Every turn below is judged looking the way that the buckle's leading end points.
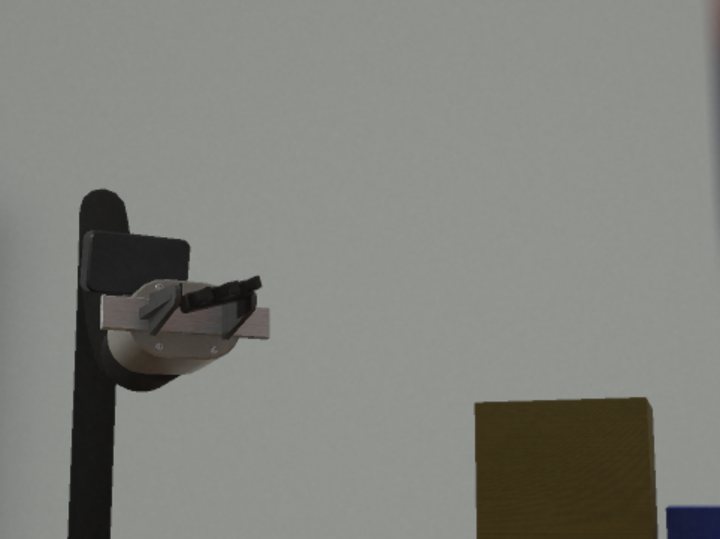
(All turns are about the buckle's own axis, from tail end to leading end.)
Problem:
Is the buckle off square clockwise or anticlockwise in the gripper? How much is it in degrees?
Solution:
Clockwise, 18°

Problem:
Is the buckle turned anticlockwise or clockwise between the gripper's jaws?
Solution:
Clockwise
